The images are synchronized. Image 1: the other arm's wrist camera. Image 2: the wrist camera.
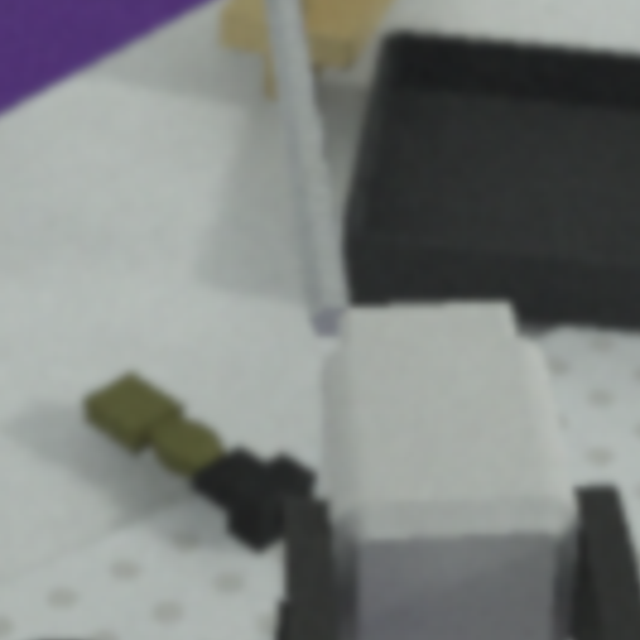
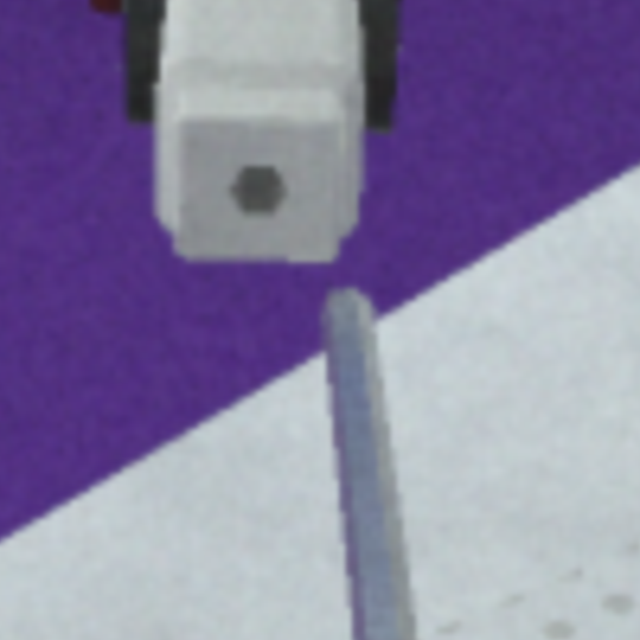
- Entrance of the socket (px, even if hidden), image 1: (424, 368)
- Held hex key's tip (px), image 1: (330, 321)
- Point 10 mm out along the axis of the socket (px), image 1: (412, 287)
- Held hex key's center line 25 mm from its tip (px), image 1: (305, 151)
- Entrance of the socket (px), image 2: (258, 191)
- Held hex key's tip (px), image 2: (346, 308)
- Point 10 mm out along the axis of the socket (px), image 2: (257, 255)
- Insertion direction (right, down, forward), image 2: [0.08, -0.48, 0.87]
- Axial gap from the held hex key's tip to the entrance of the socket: 11 mm
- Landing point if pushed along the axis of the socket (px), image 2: (343, 236)
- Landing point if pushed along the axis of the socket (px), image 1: (337, 410)

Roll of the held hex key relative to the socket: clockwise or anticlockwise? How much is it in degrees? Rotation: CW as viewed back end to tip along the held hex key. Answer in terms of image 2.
Unclear from this view: probably between 2° clockwise and 25° anticlockwise. I'd look again from closer, or from another side.

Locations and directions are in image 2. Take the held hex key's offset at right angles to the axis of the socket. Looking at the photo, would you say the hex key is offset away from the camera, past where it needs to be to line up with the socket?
Yes

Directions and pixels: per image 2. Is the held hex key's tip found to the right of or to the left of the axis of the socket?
Right

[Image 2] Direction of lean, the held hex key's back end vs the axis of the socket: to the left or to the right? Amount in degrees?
2° right

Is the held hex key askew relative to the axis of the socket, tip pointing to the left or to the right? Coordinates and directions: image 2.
Left

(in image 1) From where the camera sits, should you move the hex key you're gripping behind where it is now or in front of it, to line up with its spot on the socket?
In front

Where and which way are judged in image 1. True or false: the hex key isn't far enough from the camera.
False

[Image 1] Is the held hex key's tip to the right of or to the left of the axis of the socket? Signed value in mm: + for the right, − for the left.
-6

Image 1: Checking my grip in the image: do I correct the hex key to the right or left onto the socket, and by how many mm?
Right, 6 mm
